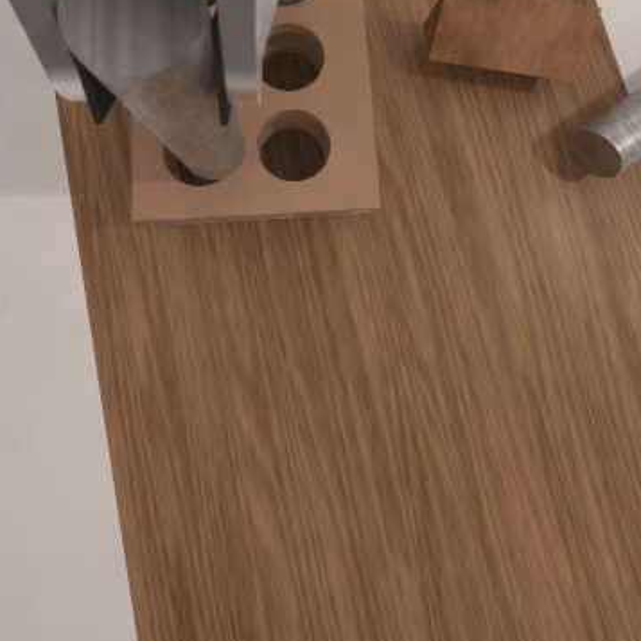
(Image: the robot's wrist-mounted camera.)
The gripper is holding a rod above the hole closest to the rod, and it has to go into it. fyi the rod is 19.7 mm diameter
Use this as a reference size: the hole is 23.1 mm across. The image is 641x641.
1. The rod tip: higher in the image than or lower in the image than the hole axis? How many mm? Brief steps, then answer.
Tip at (213, 147), hole at (199, 149)
Gap along the axis ≈ 3.2 mm
Pushed straight in, it lands at (215, 150)
Its miss has a component of 0.5 px toward the bottom of the picture
Scale that way ≈ 3.16 px/mm
Offset = 0.5 / 3.16 = 0.2 mm
=> 0.2 mm lower
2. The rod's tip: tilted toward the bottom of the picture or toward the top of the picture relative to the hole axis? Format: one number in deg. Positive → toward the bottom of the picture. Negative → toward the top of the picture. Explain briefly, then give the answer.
Tip at (213, 147)
50 mm back along its center line: (174, 80)
If it were straight, that would be at (174, 80)
The difference has a component of 0.0 px toward the top of the picture
At about 5.07 px/mm, that's 0.0 / 5.07 = 0.0 mm
Its back end leans asin(0.0 / 50) = 0° that way
=> 0
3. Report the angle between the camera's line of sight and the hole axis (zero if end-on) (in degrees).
17
